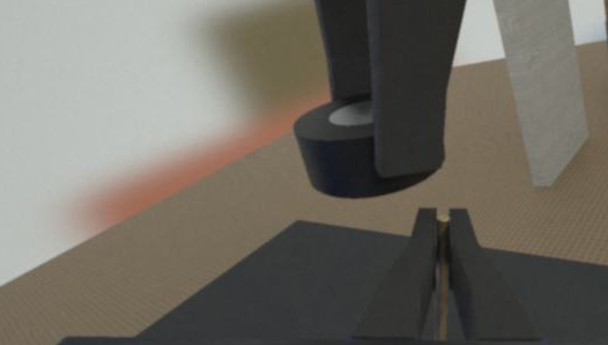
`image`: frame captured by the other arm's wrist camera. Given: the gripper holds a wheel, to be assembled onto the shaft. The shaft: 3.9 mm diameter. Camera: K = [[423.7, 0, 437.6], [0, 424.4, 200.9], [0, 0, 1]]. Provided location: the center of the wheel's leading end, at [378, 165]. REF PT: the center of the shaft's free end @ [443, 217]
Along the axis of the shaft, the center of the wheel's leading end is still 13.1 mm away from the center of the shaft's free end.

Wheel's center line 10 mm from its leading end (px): [371, 135]
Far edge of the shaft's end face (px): [442, 214]
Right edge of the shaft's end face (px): [449, 217]
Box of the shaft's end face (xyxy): [436, 214, 449, 220]
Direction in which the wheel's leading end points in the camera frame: [0.13, 0.86, 0.50]
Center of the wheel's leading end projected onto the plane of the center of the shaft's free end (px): [380, 203]
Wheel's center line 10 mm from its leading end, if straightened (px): [376, 134]
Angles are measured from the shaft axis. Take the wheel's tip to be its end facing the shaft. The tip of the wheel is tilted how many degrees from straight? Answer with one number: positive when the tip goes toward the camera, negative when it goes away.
-3°
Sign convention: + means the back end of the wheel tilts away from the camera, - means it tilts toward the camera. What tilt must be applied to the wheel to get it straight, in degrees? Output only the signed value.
+3
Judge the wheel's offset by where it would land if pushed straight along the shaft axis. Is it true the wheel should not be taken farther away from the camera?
Yes
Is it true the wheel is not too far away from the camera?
No
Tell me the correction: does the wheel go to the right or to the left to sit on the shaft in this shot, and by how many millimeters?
To the right, 19.8 millimeters
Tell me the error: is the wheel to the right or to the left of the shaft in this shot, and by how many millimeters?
To the left, 19.8 millimeters
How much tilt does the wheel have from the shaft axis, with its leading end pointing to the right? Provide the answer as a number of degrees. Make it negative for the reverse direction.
9
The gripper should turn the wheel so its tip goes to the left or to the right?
So the tip goes to the left.
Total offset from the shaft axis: 22.4 mm
